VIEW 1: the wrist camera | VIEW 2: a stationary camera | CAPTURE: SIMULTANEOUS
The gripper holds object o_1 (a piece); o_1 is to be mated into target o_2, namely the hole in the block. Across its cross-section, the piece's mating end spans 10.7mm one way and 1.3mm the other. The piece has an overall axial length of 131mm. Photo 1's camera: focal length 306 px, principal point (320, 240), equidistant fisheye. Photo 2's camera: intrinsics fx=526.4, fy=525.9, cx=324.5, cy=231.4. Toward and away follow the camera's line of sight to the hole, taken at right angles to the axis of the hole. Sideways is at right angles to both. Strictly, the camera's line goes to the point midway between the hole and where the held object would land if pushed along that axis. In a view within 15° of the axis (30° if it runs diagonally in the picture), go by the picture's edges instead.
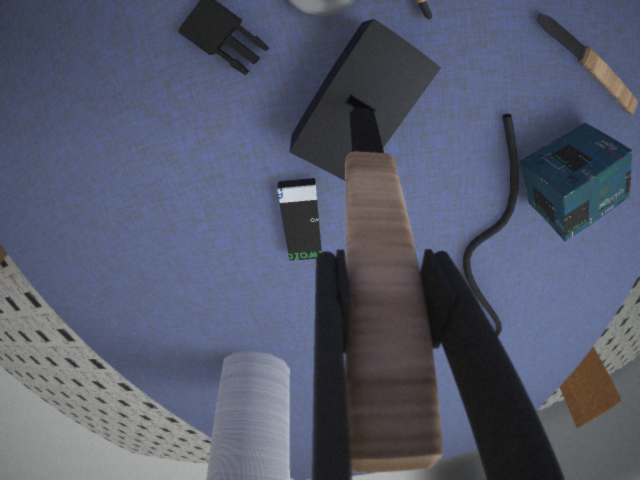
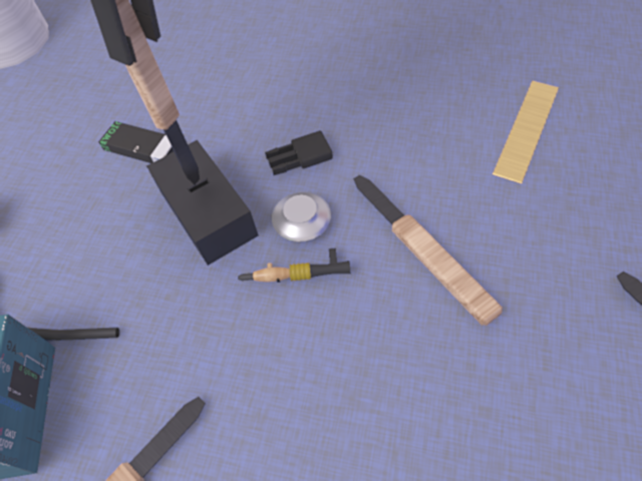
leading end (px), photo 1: (361, 108)
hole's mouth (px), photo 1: (360, 106)
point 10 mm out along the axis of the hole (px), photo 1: (364, 111)
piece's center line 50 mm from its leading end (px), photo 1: (370, 167)
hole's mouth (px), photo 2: (198, 185)
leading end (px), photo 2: (197, 182)
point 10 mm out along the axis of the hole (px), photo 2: (194, 175)
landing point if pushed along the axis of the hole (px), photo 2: (198, 184)
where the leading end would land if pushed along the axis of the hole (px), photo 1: (360, 107)
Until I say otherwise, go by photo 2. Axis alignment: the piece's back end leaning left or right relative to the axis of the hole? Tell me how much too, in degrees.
left, 1 degree
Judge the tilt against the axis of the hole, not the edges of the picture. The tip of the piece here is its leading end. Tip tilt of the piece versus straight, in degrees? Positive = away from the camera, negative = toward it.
-10°
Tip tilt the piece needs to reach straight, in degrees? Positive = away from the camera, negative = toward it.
+10°
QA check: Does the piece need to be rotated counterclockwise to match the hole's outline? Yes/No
No
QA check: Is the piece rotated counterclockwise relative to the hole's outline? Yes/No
Yes
